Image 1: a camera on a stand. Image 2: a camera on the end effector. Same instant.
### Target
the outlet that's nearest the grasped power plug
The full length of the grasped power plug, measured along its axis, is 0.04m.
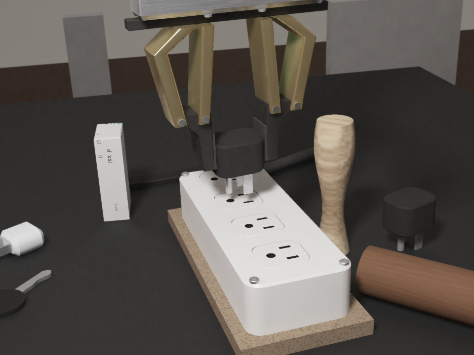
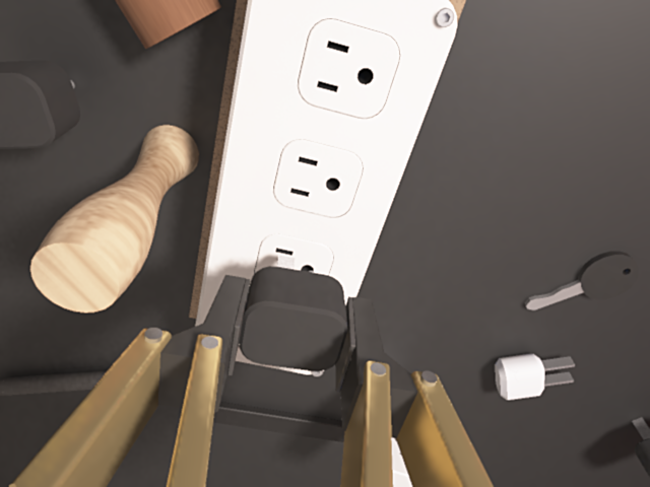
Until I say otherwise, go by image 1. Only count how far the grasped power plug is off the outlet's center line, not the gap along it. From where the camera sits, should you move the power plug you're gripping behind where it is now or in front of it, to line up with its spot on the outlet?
Behind
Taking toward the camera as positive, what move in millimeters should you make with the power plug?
-2.9 mm
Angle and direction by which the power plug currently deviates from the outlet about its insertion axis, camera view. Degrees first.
3° counterclockwise
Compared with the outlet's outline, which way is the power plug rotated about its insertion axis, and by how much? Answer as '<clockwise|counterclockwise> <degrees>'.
counterclockwise 3
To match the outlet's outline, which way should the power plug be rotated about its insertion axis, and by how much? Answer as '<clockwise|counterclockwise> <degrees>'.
clockwise 3
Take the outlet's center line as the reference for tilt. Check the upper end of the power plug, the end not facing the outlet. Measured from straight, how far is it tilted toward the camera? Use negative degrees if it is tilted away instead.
3°
